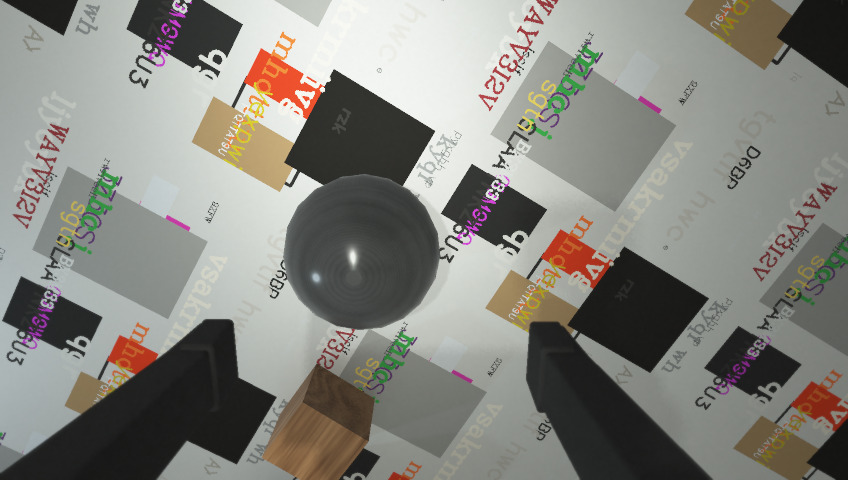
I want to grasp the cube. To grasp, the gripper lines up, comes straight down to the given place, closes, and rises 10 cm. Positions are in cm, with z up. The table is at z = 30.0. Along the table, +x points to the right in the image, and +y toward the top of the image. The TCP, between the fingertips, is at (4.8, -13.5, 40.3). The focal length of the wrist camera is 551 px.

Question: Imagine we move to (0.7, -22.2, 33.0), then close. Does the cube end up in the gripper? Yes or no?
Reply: Yes

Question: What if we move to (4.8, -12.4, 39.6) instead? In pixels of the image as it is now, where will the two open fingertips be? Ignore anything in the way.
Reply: (241, 304) and (524, 306)

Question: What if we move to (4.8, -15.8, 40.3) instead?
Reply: (243, 417) and (523, 419)
